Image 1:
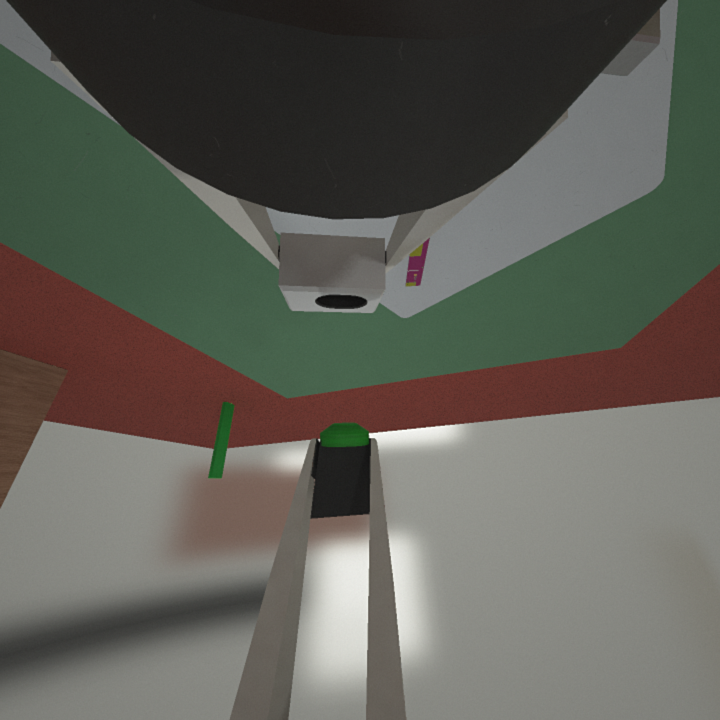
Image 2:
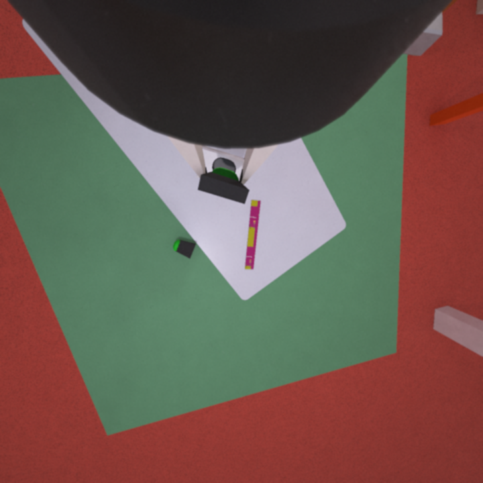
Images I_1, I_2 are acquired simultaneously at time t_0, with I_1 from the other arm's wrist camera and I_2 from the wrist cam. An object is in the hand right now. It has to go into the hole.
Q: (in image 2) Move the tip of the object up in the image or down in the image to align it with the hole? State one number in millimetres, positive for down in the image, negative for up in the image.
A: -0.7

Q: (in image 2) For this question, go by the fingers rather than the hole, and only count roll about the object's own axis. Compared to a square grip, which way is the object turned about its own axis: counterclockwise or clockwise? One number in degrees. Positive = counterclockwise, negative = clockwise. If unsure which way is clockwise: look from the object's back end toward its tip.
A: -15

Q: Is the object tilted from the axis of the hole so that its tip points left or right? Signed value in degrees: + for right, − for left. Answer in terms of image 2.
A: -1

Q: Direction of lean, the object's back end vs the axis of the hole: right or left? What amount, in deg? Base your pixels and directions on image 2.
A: right, 1°
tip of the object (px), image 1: [344, 423]
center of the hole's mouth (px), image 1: [341, 302]
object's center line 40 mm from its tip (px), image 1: [345, 499]
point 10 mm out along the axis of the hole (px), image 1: [341, 318]
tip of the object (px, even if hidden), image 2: [224, 179]
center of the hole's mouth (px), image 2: [224, 168]
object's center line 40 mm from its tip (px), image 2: [223, 188]
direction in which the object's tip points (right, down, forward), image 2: [-0.07, -0.48, 0.88]
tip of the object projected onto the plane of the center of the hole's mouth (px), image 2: [225, 168]
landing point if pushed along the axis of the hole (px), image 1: [344, 302]
